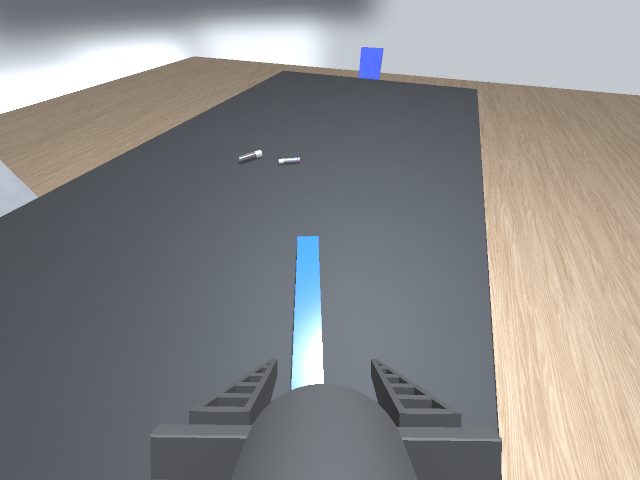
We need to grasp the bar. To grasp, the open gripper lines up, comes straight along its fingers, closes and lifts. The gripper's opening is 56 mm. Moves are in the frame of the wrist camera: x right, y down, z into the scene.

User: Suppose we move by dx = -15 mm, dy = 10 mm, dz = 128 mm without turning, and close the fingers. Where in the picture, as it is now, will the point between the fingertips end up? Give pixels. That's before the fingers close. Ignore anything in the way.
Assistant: (308, 317)

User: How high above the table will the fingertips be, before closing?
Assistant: 10 mm

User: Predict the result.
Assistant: It's held firmly, and lifts cleanly.

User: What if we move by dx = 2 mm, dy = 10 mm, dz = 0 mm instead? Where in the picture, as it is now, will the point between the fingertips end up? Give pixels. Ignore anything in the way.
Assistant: (326, 382)

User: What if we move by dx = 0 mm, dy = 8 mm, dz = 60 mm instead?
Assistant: (322, 339)
